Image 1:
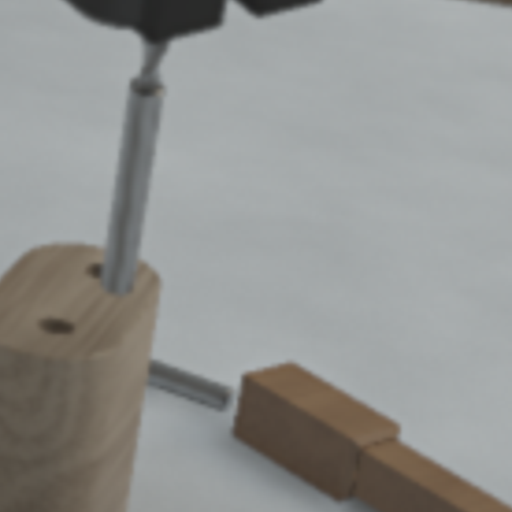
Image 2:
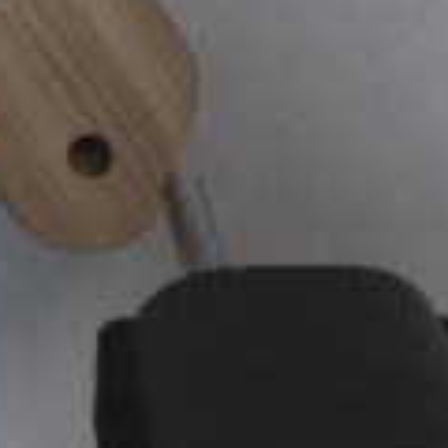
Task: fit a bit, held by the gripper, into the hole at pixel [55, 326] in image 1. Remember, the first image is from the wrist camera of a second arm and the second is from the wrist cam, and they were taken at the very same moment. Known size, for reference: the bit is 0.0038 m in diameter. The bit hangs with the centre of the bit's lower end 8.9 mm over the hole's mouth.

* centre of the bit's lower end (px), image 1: (116, 287)
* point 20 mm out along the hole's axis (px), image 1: (76, 162)
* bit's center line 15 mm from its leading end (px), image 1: (133, 176)
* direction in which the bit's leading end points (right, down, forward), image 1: [-0.19, 0.69, 0.70]
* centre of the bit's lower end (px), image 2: (182, 187)
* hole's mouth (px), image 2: (89, 157)
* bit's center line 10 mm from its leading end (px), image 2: (196, 240)
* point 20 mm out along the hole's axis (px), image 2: (59, 221)
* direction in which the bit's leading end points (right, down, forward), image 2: [-0.01, -0.56, 0.83]
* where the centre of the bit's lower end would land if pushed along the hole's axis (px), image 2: (189, 160)
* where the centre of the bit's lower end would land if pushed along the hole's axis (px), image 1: (106, 359)
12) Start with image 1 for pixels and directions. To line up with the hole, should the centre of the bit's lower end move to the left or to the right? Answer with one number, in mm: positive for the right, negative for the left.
-6.3
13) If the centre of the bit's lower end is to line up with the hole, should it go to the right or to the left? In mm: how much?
6.3 mm left
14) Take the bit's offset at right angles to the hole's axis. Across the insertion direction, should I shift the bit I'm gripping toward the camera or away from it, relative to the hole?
I should shift it away from the camera.
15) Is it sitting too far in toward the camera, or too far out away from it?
Too far in toward the camera
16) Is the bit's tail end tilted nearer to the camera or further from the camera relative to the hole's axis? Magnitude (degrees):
15° nearer
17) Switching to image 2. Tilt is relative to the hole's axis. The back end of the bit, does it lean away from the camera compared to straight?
Yes
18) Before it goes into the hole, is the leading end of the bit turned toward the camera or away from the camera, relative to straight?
toward
